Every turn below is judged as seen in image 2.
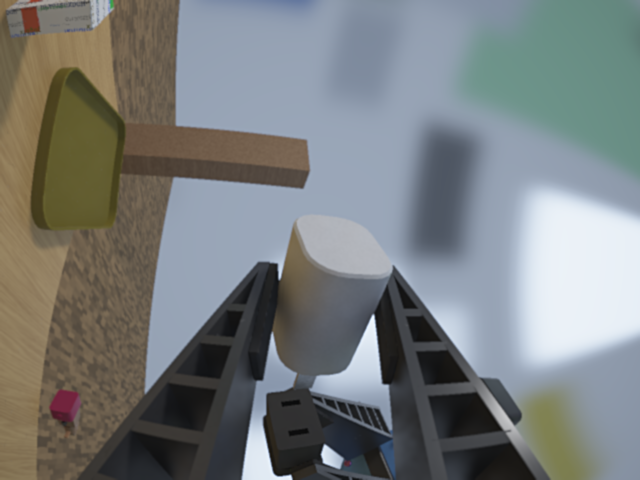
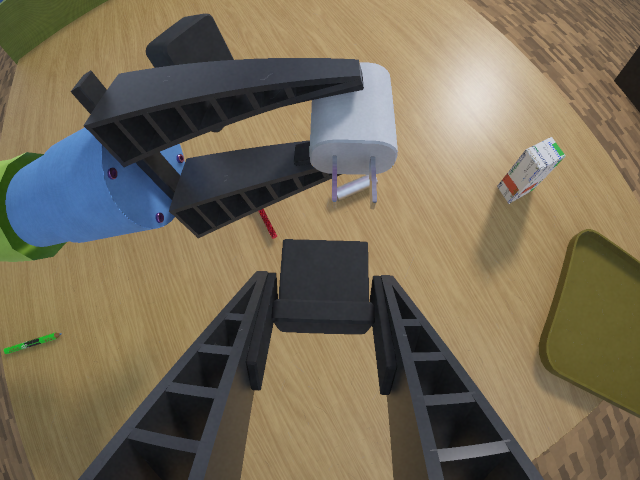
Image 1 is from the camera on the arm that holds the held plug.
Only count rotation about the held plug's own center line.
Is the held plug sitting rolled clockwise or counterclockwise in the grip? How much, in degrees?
16 degrees clockwise

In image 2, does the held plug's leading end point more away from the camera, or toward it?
toward

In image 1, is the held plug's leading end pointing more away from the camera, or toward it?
away
